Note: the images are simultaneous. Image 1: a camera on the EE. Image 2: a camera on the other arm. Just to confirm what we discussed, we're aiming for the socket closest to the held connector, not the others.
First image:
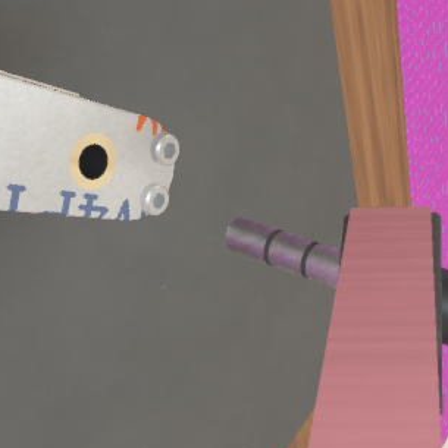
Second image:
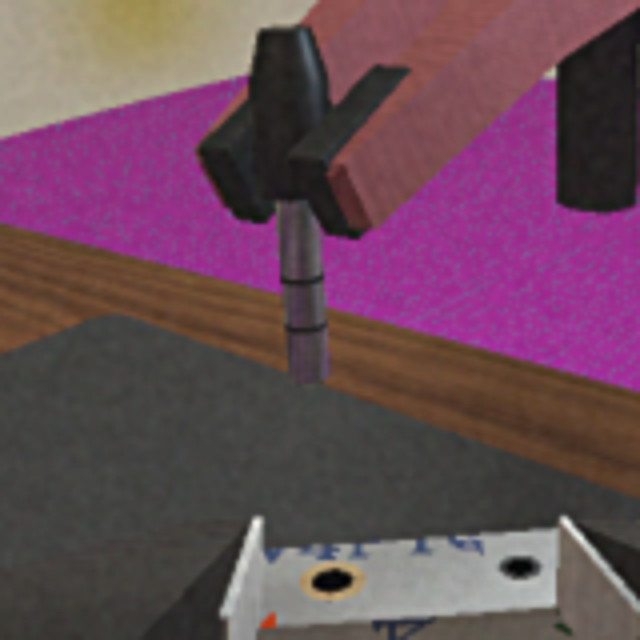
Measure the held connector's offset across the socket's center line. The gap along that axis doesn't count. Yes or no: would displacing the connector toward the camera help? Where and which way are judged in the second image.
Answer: Yes
